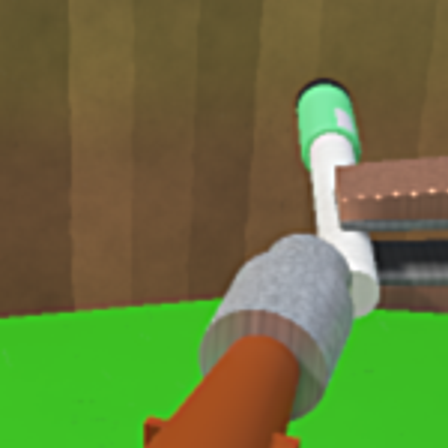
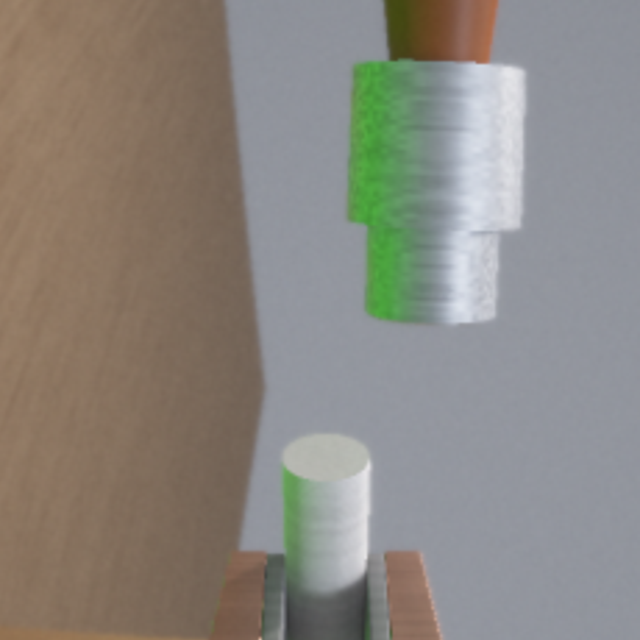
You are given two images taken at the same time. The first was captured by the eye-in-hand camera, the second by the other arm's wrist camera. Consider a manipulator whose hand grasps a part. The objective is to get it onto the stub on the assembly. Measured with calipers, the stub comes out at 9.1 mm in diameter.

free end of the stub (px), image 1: [352, 294]
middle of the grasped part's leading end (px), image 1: [307, 275]
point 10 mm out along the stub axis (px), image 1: [356, 327]
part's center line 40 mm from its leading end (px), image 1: [230, 432]
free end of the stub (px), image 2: [325, 456]
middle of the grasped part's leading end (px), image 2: [429, 314]
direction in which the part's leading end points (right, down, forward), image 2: [-0.03, 0.96, 0.29]
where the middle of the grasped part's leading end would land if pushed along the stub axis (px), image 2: [423, 418]
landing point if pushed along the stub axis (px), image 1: [304, 235]
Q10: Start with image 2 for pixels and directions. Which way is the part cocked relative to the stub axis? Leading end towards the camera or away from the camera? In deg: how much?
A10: towards, 15°
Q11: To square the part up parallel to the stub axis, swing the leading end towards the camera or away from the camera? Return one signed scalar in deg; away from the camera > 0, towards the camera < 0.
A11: 15
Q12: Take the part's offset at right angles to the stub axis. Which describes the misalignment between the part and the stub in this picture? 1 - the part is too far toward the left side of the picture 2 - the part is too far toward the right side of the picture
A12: 2
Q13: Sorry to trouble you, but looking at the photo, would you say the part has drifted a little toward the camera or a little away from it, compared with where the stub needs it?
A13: away
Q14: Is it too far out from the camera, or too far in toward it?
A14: Too far out from the camera, 8 mm.
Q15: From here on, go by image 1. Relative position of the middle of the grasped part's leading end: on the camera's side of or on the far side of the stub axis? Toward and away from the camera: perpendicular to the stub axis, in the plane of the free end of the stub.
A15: camera's side
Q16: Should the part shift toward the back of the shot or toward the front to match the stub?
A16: Toward the back
